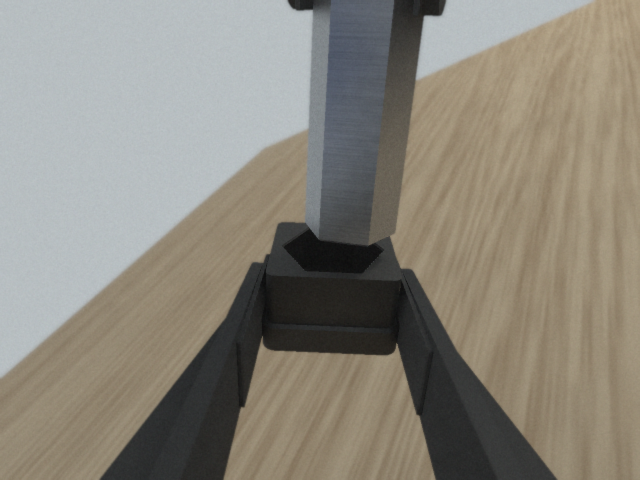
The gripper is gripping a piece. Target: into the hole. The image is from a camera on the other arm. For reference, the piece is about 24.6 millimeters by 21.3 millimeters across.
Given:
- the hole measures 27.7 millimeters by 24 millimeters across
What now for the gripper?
Tilt the piece's tail end 6° toward the camera, pivoting on its leading end. Roll it 11° counterclockwise, as seen from its tail end. Shift the piece 4.0 mm left. Then guide it straight in.
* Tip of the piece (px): [349, 229]
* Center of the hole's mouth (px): [333, 247]
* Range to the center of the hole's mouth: 10.9 cm
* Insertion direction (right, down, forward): [-0.04, 0.88, 0.48]
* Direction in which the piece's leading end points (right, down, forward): [-0.05, 0.92, 0.39]
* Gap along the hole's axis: 5.8 mm
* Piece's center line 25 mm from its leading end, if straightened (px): [356, 136]
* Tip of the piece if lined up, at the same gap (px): [334, 229]
